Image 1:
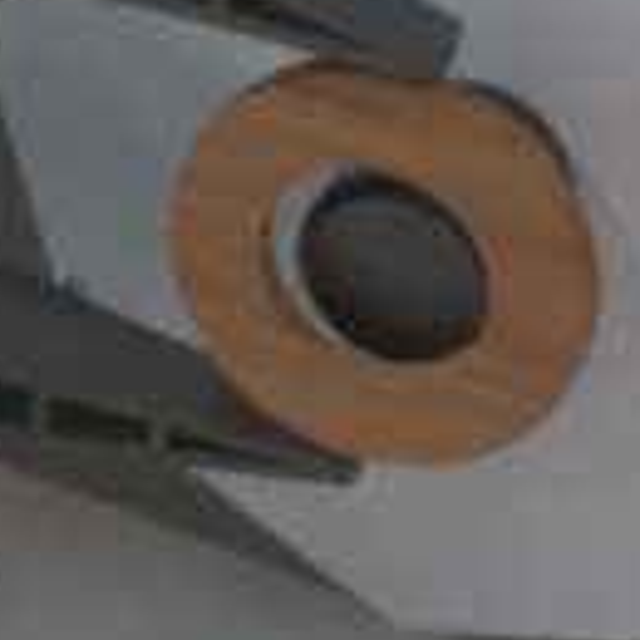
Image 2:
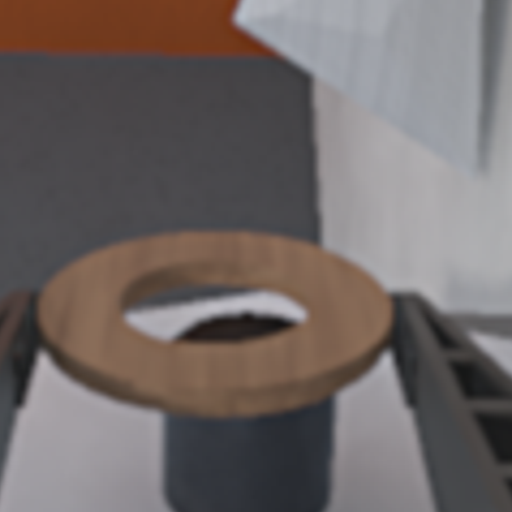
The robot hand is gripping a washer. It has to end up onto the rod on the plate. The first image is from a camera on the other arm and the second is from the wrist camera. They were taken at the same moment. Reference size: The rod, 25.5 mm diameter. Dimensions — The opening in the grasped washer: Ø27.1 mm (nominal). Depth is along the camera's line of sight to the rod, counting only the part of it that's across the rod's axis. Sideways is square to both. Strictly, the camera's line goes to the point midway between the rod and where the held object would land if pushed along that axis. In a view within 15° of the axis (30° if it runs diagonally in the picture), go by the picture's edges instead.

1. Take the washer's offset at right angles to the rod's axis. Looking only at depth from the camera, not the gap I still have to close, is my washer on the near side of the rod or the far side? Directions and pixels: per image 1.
It's on the near side.

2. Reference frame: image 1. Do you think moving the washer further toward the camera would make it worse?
Yes
